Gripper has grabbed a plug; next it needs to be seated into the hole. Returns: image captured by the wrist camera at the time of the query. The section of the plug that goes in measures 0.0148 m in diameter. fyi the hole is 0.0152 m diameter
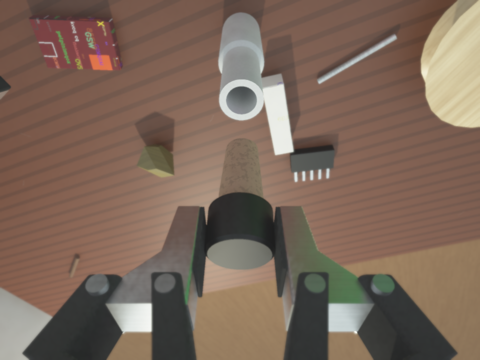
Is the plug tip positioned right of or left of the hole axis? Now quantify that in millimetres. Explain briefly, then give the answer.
Tip at [241, 150], hole at [241, 100]
Gap along the axis ≈ 44.8 mm
Pushed straight in, it lands at [241, 94]
Its miss has a component of 0.1 px right
Scale that way ≈ 2.05 px/mm
Offset = 0.1 / 2.05 = 0.0 mm
Answer: 0.0 mm

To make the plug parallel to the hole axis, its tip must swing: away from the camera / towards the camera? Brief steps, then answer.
If it were straight, the plug would be seen about 37° from end-on
It's seen about 44° from end-on
Its back end leans 44 - 37 = 7° away from the camera, so its tip points towards the camera
Answer: away

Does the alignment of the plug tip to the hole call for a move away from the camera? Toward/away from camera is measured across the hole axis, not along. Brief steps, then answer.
Tip at [241, 150], hole at [241, 100]
Gap along the axis ≈ 44.8 mm
Pushed straight in, it lands at [241, 94]
Its miss has a component of 6.1 px towards the camera
Scale that way ≈ 1.88 px/mm
Offset = 6.1 / 1.88 = 3.2 mm
Answer: yes

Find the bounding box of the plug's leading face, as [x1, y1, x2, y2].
[226, 138, 257, 161]

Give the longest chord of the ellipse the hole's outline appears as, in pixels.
31

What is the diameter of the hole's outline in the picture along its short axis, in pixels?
28

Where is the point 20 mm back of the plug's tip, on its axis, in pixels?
[241, 191]

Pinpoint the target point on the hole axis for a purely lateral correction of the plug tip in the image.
[241, 156]

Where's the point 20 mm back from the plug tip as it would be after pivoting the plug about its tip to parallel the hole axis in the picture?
[242, 186]

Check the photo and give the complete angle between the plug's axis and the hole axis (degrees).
7
